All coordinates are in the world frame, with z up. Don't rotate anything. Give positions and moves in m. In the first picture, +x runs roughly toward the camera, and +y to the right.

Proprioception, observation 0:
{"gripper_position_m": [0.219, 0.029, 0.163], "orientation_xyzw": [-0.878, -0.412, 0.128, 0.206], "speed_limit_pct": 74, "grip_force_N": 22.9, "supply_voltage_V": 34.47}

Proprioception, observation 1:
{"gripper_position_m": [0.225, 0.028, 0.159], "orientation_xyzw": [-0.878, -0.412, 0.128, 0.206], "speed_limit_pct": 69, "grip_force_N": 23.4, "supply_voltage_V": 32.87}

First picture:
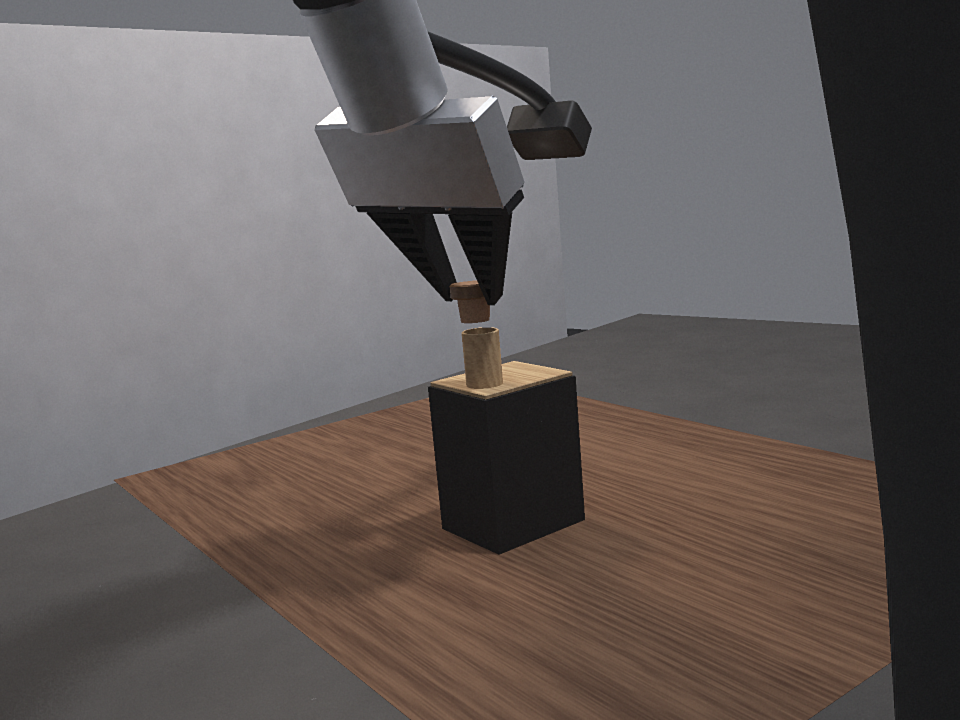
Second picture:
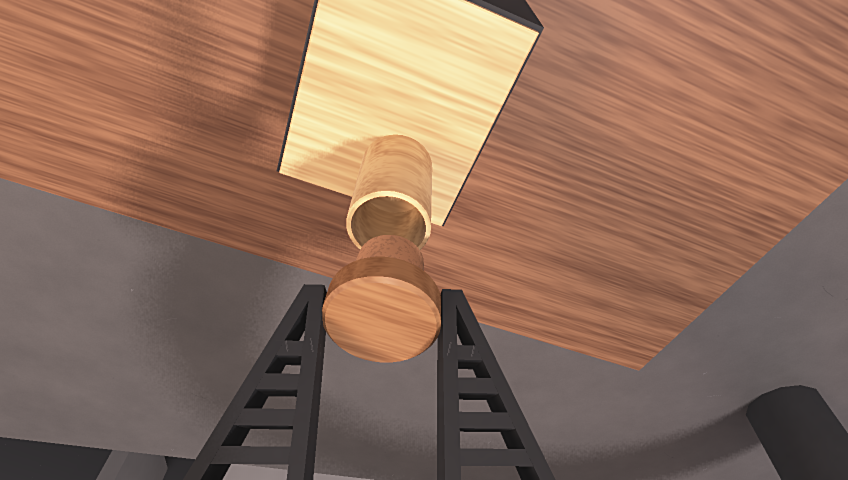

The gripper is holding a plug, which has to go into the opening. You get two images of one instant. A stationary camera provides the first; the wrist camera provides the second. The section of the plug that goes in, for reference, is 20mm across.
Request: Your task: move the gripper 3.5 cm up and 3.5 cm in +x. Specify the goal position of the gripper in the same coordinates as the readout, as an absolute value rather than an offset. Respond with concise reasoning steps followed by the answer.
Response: Now at [0.225, 0.028, 0.159]
Move by [0.035, 0.000, 0.035]
x: 0.225 + 0.035 = 0.260
y: 0.028 + 0.000 = 0.028
z: 0.159 + 0.035 = 0.194
Final answer: [0.260, 0.028, 0.194]
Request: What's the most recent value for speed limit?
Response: 69%
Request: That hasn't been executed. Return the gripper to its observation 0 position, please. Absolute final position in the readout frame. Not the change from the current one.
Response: [0.219, 0.029, 0.163]
